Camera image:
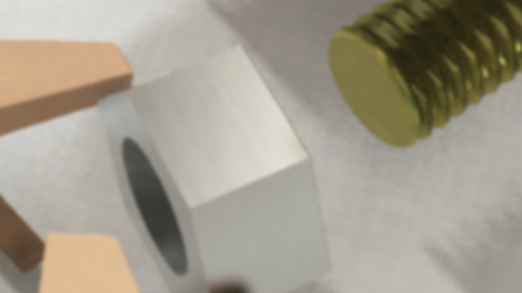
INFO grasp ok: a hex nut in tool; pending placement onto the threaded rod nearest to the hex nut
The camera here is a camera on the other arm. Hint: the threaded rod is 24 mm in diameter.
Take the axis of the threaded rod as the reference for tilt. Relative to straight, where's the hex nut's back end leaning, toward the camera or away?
It's leaning away from the camera.
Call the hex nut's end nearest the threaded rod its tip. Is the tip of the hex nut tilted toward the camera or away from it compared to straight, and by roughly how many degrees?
Toward the camera, 2°
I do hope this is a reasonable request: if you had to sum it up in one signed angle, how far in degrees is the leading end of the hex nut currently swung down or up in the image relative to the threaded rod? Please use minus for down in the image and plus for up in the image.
-10°
